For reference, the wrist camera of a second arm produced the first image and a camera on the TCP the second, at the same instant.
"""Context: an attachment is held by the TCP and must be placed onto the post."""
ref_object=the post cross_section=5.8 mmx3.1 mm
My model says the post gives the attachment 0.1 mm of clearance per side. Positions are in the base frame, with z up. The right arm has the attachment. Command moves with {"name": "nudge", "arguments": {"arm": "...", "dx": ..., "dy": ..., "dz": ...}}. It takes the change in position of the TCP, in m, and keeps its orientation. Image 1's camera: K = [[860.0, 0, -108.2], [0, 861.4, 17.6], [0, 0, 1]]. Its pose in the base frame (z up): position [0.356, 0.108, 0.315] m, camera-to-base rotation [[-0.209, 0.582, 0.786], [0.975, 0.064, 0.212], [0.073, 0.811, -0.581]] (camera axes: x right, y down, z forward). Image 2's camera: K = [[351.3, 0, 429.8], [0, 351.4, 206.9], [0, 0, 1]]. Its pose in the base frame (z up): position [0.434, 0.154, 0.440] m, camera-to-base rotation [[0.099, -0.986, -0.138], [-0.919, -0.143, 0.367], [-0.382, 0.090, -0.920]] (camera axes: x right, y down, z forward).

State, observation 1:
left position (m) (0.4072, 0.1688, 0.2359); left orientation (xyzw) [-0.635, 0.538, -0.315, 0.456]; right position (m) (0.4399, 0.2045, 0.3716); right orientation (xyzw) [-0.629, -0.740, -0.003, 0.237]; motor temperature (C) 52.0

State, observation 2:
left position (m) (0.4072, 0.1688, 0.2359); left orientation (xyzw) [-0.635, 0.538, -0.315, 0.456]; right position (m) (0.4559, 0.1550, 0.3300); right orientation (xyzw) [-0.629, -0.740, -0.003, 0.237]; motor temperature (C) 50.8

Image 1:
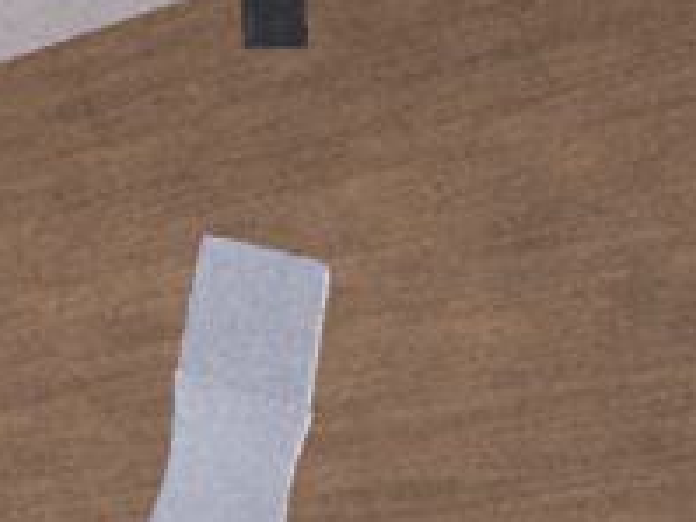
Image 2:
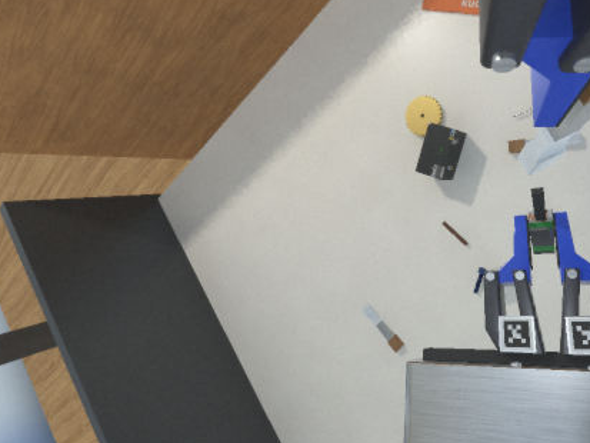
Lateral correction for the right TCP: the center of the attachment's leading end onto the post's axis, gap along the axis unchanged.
{"name": "nudge", "arguments": {"arm": "right", "dx": -0.0024, "dy": 0.0000, "dz": 0.0014}}
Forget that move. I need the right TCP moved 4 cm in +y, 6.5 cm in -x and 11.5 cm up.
{"name": "nudge", "arguments": {"arm": "right", "dx": -0.0650, "dy": 0.0400, "dz": 0.1150}}
